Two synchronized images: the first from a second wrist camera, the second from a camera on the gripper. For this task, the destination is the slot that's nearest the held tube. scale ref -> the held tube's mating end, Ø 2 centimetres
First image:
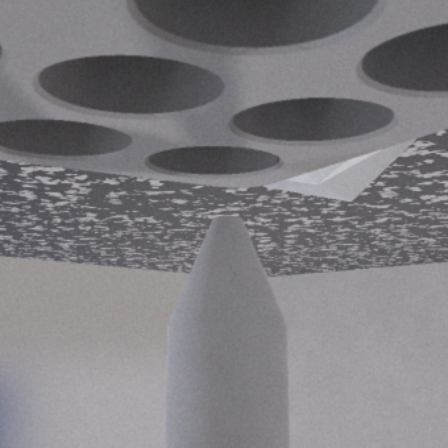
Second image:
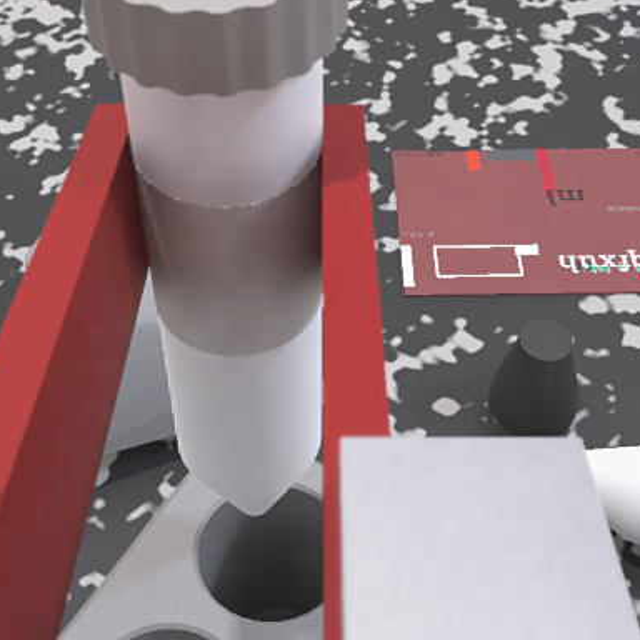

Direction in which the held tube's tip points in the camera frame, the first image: [0.00, -0.96, 0.29]
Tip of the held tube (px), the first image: (227, 218)
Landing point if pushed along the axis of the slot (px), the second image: (257, 531)
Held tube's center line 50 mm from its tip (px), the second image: (237, 278)
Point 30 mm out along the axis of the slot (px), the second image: (265, 437)
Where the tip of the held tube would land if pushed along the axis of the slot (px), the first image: (227, 167)
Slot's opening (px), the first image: (214, 163)
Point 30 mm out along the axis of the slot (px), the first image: (213, 343)
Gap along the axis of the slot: 9.0 mm
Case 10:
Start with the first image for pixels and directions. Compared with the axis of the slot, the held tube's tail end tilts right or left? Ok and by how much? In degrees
0°
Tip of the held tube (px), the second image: (254, 501)
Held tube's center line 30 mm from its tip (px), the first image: (227, 401)
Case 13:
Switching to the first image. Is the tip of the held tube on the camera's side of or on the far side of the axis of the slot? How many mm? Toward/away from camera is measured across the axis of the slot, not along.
Far side, 2.8 mm
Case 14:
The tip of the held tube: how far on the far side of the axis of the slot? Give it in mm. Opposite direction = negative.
+2.8
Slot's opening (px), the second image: (271, 548)
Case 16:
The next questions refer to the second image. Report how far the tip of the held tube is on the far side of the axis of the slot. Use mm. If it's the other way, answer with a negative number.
+3.1
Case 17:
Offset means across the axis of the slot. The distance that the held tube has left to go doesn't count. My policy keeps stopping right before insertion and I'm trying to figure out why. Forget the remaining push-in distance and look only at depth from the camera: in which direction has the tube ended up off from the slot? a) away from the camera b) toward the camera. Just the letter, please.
a
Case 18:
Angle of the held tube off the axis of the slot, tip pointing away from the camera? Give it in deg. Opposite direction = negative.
0
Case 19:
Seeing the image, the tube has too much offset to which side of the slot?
The left
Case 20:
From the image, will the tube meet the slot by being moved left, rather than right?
No
